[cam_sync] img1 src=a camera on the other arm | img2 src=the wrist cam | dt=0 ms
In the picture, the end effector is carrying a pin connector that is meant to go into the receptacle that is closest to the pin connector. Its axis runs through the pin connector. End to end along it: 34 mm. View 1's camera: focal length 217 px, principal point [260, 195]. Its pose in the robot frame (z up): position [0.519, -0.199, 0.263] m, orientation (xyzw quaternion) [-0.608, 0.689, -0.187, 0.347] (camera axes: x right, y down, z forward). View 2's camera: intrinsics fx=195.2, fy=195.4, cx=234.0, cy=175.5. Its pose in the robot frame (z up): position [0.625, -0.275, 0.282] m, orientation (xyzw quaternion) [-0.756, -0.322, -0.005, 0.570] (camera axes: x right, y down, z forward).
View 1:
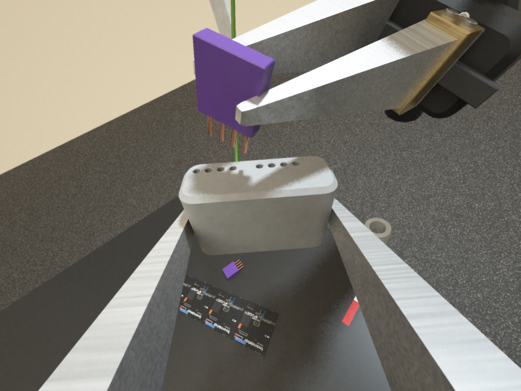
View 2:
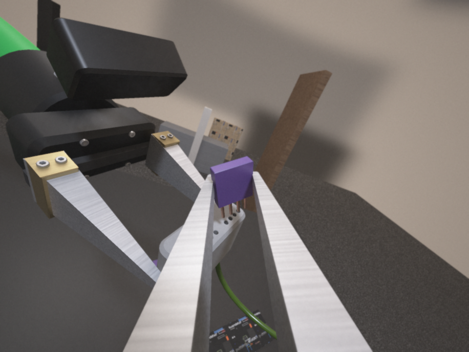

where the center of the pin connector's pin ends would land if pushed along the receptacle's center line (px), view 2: [230, 223]
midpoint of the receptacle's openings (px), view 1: [214, 169]

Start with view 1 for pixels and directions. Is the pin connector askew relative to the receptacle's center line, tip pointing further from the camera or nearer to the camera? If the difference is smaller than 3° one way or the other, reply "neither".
further

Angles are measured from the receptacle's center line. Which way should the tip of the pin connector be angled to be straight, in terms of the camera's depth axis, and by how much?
Toward the camera, 17°
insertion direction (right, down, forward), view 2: [-0.29, 0.80, 0.53]
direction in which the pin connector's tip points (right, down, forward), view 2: [0.04, 0.81, 0.58]
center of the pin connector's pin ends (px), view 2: [234, 212]

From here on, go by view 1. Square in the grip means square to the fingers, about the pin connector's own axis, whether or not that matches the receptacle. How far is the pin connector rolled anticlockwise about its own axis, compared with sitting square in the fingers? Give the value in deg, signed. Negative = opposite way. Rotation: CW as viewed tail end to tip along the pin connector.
25
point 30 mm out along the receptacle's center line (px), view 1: [196, 93]

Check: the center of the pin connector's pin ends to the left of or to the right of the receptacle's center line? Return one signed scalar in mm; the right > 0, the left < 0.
7.1
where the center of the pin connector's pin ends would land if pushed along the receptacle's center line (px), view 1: [231, 164]

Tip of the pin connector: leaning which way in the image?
Left
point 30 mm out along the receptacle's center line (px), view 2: [247, 180]
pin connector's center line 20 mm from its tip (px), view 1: [230, 96]
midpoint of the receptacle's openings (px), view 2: [232, 216]
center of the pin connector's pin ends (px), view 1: [227, 142]

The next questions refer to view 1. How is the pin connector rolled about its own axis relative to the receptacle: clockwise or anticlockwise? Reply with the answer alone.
clockwise

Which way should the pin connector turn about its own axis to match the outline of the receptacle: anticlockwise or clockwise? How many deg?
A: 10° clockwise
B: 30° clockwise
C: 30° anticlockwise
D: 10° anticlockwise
C
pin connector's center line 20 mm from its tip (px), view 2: [233, 186]

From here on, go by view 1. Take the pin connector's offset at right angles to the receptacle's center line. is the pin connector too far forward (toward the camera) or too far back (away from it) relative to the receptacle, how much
too far back, 1.0 mm

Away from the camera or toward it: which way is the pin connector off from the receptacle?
away

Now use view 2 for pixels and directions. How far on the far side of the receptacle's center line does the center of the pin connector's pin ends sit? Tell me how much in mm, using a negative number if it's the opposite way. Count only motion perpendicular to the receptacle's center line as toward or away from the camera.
-7.1

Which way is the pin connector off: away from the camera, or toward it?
toward
